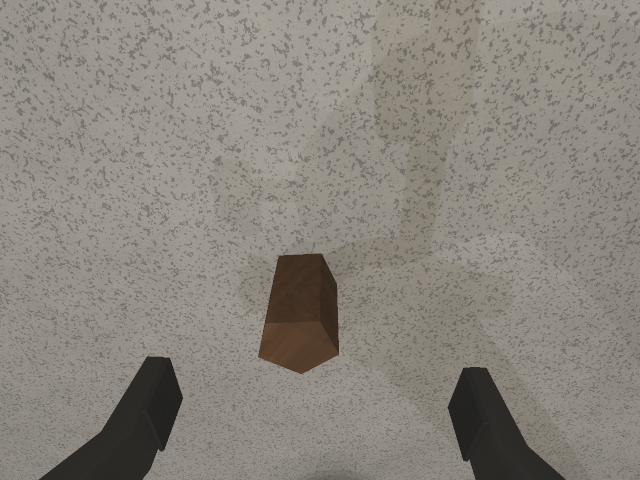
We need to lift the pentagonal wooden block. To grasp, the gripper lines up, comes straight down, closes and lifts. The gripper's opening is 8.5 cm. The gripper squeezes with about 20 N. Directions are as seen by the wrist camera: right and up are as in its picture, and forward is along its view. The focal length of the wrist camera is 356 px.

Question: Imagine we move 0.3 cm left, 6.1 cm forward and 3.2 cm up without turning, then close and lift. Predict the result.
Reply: It's held firmly, and lifts cleanly.
